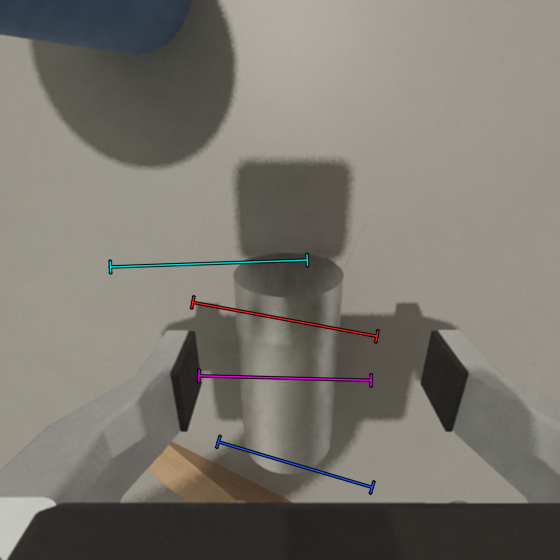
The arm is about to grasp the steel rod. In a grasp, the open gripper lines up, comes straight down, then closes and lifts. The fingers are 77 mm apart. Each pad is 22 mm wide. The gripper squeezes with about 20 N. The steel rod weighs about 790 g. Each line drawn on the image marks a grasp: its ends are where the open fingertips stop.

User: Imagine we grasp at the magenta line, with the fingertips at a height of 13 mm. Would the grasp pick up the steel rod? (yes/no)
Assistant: yes

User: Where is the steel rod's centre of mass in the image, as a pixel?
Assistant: (287, 362)
